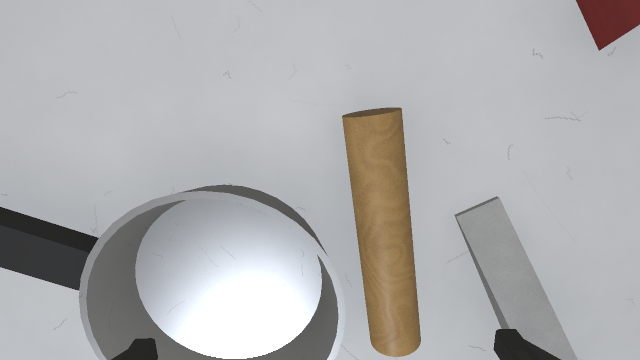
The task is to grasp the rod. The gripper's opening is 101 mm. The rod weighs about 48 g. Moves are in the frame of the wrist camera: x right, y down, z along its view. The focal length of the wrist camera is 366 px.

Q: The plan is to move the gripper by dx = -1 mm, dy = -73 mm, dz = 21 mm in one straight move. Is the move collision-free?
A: Yes

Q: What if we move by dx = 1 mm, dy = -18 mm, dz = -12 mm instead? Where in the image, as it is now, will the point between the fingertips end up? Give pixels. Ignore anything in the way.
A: (330, 297)
